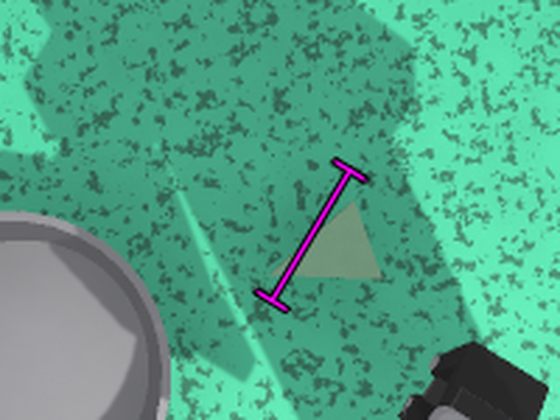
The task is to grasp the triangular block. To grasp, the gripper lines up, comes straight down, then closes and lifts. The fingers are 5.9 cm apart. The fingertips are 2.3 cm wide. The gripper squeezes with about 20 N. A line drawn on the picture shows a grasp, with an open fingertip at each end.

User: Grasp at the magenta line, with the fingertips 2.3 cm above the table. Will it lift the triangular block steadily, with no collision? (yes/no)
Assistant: yes
